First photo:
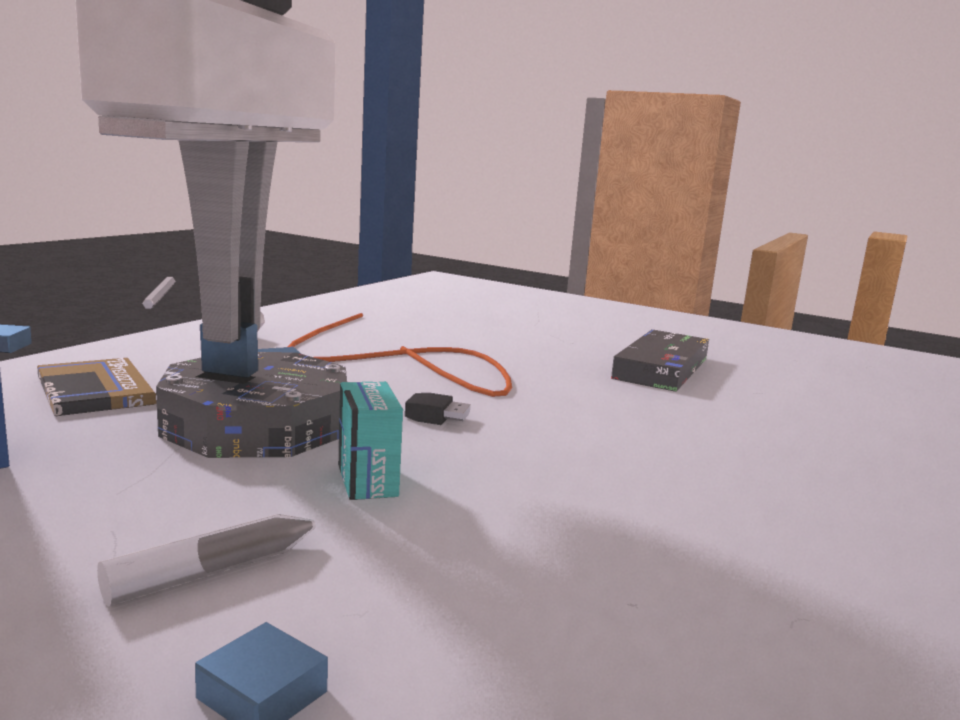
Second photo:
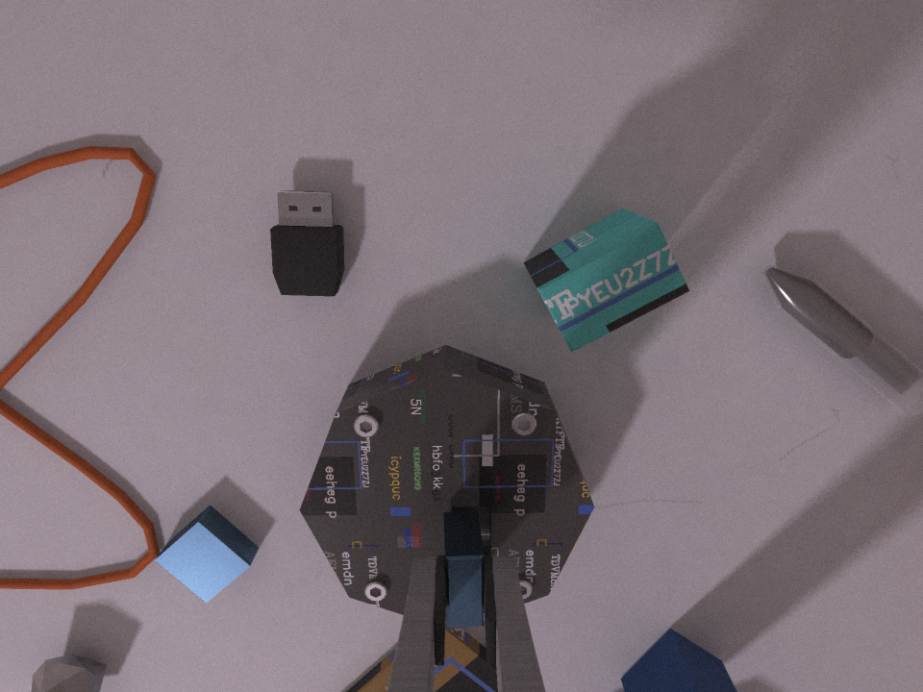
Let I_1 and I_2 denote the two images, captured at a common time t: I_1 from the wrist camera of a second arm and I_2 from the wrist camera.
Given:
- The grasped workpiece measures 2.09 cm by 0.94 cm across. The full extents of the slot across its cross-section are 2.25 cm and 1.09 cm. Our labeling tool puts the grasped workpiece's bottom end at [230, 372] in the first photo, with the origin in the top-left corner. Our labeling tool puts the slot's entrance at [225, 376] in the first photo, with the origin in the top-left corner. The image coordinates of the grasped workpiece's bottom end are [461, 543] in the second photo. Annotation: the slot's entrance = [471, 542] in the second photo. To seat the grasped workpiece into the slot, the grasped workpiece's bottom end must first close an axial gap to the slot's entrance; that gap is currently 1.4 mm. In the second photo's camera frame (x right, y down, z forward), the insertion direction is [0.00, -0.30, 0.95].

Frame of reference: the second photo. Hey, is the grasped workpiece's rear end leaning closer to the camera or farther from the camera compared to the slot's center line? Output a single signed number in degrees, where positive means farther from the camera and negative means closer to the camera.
0
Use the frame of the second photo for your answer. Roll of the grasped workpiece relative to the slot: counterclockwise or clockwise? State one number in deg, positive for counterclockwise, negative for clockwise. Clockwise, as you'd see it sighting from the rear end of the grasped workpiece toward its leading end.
0
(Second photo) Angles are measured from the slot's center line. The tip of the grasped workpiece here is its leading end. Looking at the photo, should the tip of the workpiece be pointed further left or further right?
It should be pointed further right.
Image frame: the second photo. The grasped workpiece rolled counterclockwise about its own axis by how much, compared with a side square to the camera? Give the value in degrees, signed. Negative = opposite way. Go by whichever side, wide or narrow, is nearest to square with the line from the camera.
-4
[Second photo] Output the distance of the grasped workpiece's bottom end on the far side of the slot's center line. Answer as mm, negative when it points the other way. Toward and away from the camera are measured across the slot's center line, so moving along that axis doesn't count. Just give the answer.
-0.6
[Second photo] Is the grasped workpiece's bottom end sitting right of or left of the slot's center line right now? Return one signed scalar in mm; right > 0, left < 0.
-2.9
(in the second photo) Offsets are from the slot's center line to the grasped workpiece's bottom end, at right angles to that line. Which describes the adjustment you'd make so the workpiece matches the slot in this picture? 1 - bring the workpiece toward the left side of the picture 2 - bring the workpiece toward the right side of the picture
2
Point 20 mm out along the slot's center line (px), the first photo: [224, 330]
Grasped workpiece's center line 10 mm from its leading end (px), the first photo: [229, 349]
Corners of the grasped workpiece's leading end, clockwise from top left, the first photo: [204, 372], [214, 366], [256, 371], [247, 378]
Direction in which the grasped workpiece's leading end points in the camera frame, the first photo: [-0.06, 0.95, 0.32]
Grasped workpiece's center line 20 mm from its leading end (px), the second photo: [465, 590]
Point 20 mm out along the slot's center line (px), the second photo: [473, 588]
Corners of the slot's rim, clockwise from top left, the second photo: [451, 507], [491, 506], [490, 575], [452, 576]
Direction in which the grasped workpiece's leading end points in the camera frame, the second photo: [-0.05, -0.30, 0.95]
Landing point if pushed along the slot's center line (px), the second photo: [461, 540]
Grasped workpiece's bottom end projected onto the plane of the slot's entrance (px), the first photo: [230, 375]
